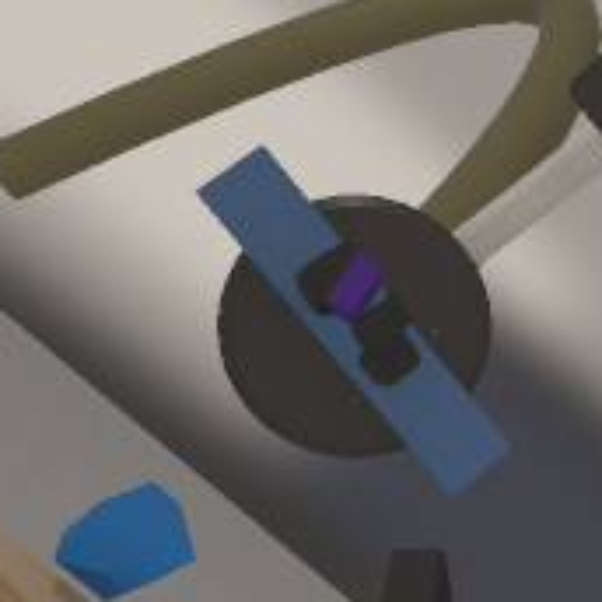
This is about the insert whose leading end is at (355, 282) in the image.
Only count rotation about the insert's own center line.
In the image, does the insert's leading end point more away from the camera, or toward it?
Toward

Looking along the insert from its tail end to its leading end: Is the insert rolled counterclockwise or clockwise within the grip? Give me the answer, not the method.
Clockwise

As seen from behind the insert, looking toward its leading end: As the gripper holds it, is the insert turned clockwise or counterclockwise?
Clockwise

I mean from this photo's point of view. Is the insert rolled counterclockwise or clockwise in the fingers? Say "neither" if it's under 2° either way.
Counterclockwise

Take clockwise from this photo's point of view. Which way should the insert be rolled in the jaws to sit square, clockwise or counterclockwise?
Clockwise
